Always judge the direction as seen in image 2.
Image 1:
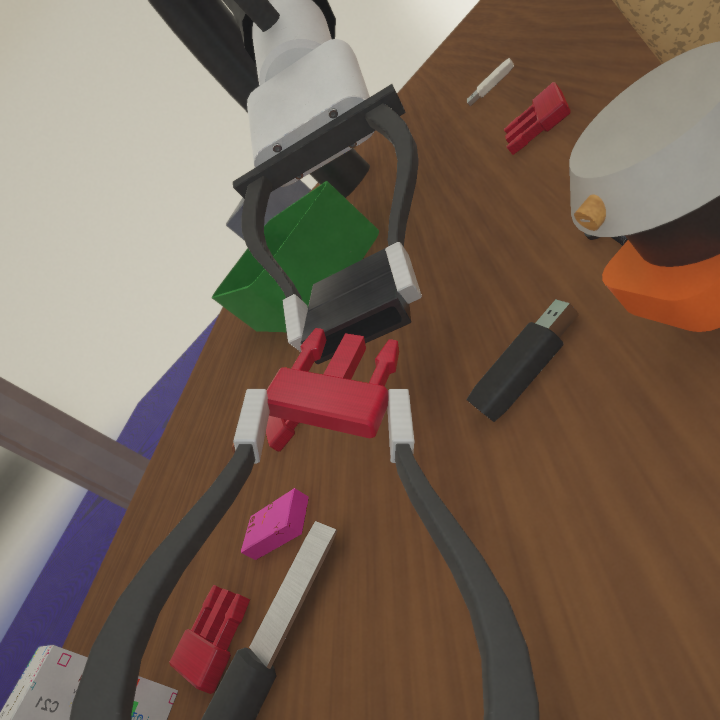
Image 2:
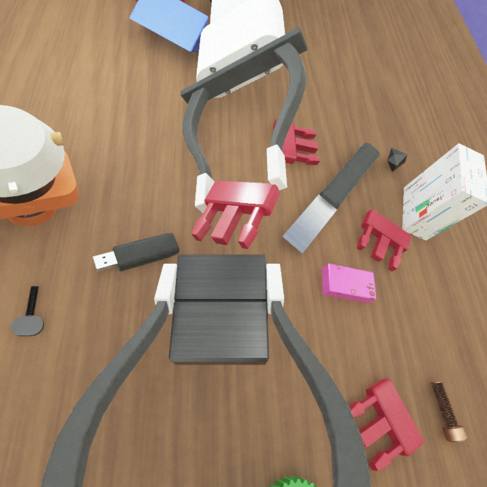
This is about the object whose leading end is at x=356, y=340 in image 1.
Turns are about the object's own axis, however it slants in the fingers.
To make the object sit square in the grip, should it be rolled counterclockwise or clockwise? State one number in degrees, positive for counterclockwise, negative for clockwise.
9
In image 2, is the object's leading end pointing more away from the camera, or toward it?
Toward
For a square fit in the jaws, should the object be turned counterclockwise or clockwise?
Counterclockwise
